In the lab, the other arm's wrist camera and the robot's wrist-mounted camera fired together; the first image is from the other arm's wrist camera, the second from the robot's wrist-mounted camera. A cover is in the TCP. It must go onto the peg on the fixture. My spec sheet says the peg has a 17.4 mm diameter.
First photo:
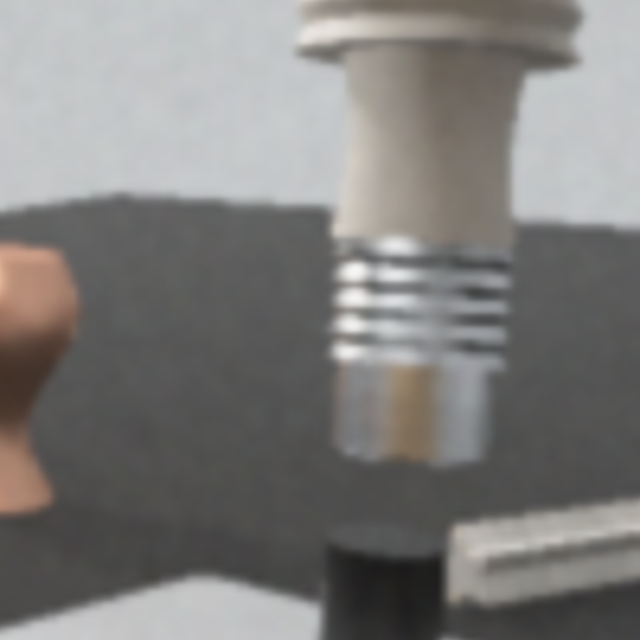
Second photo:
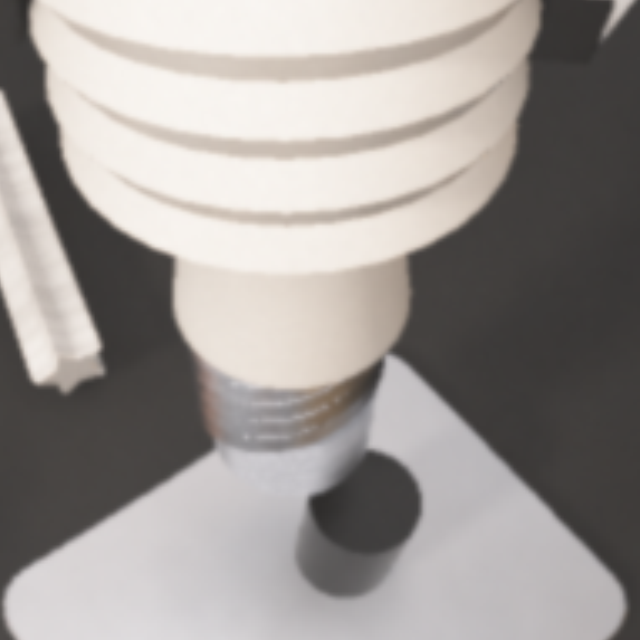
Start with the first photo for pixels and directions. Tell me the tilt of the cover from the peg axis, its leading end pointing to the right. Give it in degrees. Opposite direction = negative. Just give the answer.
0
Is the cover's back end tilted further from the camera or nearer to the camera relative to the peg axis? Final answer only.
further
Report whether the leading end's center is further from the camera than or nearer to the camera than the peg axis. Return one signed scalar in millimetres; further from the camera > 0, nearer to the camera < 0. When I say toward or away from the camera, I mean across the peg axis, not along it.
13.6
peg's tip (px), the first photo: (387, 539)
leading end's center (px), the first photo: (409, 453)
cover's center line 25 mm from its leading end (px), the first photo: (420, 282)
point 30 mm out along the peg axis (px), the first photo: (402, 326)
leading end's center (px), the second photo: (292, 426)
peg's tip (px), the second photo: (366, 500)
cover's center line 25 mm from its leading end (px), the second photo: (291, 319)
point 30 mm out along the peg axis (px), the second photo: (407, 397)
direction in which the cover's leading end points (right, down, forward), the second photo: [0.09, 0.64, 0.77]
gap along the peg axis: 9.8 mm
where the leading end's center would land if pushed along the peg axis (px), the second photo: (286, 457)
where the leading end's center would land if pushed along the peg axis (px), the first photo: (404, 519)
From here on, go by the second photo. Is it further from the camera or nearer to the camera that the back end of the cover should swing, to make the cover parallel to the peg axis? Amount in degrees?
0°
